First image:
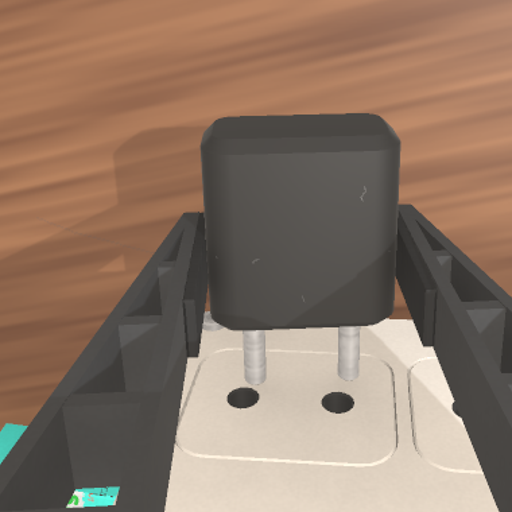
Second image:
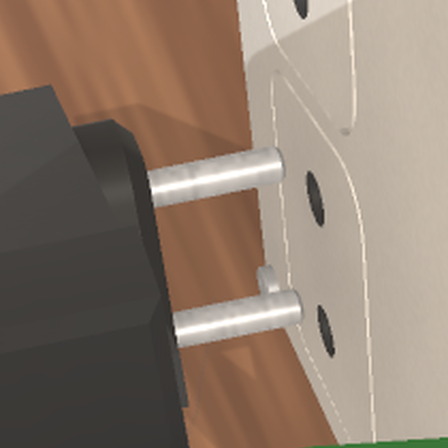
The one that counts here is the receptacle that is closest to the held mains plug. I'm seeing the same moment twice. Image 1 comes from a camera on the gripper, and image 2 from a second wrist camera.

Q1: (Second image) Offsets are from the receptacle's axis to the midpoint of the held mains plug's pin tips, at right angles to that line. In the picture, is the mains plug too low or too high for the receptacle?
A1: It's too high in the picture.
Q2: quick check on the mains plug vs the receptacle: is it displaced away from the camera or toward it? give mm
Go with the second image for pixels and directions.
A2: away from the camera, 2.5 mm
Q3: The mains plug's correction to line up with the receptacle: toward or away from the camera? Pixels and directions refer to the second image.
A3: Toward
